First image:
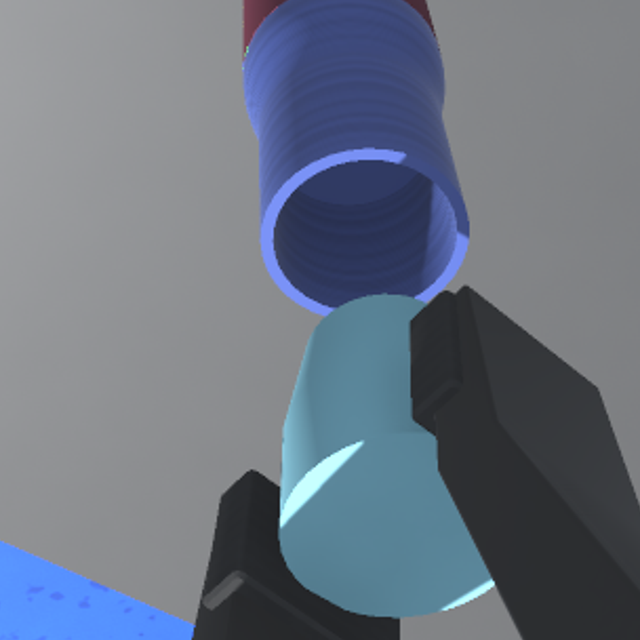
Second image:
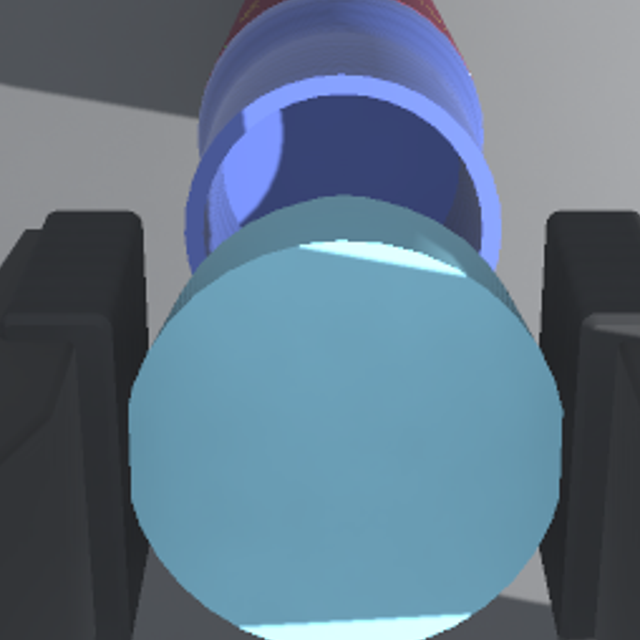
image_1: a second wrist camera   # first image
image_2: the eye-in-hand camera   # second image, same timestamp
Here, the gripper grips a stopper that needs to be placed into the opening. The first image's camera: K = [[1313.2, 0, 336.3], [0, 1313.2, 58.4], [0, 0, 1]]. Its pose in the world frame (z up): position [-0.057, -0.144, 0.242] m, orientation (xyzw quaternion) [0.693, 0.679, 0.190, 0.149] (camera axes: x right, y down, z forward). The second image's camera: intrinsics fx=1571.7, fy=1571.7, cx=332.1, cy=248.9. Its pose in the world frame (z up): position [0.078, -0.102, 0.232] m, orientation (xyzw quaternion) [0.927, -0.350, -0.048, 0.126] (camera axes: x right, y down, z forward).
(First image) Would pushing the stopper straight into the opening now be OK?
Yes. It's lined up and straight, so push it straight in.
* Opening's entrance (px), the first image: (365, 238)
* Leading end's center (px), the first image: (381, 356)
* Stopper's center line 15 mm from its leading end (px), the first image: (394, 441)
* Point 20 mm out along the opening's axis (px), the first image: (377, 328)
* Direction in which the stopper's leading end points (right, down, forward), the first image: [-0.07, -0.46, 0.89]
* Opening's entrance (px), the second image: (342, 232)
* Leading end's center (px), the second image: (344, 315)
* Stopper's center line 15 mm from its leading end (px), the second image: (344, 381)
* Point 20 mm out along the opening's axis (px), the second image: (344, 294)
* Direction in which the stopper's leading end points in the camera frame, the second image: [0.01, -0.27, 0.96]
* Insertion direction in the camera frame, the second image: [0.00, -0.27, 0.96]
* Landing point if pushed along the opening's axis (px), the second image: (342, 232)
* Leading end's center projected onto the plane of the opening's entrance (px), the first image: (365, 237)
